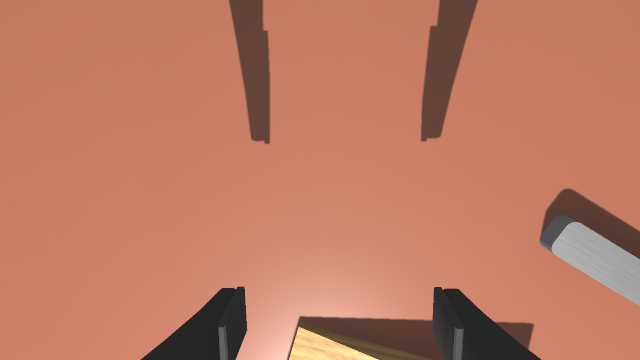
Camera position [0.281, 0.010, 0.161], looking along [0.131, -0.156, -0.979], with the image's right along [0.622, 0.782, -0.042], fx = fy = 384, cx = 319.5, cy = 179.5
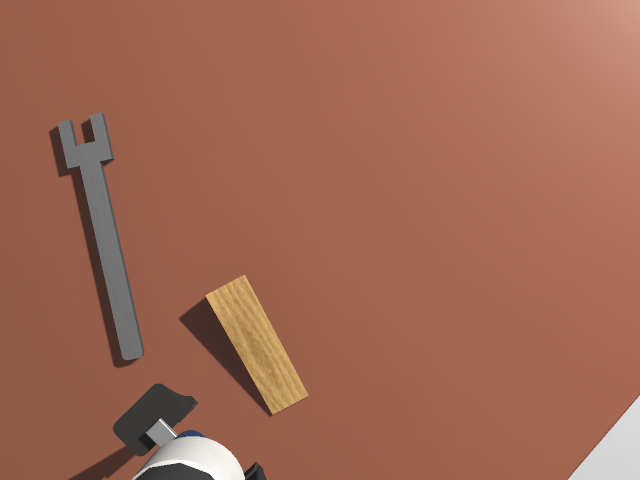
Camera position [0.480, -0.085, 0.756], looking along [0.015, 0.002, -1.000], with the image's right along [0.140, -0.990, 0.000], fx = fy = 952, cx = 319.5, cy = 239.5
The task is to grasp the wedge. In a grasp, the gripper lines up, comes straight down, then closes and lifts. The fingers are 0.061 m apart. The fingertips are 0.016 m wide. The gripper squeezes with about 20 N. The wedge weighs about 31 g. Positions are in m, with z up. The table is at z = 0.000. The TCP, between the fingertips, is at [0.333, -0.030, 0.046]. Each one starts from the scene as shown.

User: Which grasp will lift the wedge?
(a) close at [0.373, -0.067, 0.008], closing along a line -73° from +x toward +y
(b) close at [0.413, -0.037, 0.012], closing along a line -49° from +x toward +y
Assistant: (b)

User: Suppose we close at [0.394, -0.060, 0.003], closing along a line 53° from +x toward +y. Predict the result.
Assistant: A finger hits the wedge on the way in.

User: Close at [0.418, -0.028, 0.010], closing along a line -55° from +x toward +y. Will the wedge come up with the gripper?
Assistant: Yes
